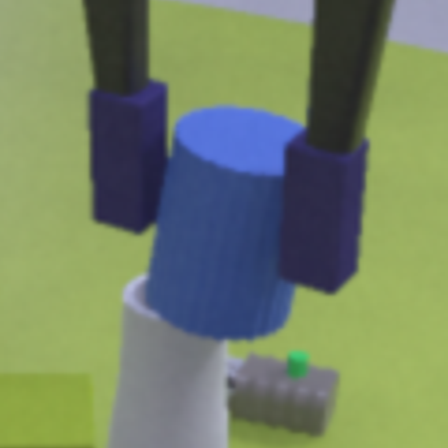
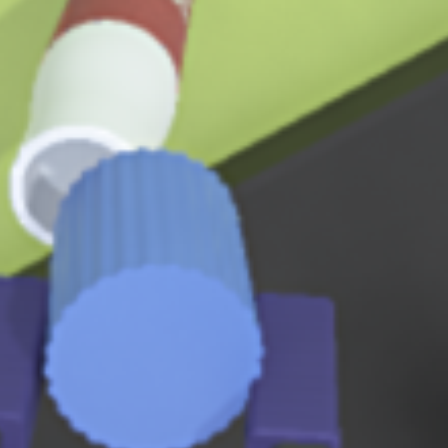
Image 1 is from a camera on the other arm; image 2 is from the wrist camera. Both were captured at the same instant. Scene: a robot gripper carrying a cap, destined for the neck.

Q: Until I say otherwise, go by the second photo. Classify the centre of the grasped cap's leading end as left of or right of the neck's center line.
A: Right

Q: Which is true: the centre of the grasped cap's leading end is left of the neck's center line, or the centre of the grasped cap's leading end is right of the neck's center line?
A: Right

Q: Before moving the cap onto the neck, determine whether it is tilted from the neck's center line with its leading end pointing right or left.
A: Left

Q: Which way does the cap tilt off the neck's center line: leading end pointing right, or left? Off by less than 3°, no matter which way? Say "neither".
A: Left

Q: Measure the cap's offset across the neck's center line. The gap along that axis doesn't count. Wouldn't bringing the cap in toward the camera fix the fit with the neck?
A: Yes
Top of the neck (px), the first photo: (177, 294)
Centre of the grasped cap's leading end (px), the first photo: (217, 301)
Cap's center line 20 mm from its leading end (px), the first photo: (239, 195)
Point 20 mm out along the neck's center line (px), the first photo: (185, 187)
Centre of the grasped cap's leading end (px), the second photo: (146, 231)
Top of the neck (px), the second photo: (78, 190)
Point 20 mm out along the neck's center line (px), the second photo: (57, 266)
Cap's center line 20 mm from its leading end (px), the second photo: (151, 313)
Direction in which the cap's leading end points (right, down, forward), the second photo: [-0.12, -0.27, 0.96]
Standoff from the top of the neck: 3.3 mm
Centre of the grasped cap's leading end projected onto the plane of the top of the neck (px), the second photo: (148, 219)
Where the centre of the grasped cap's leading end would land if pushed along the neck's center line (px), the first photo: (215, 318)

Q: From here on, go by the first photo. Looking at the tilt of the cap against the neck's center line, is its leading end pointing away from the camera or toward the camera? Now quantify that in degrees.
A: 3° away

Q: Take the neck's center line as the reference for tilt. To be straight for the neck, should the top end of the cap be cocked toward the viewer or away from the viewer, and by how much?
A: Away from the viewer, 3°
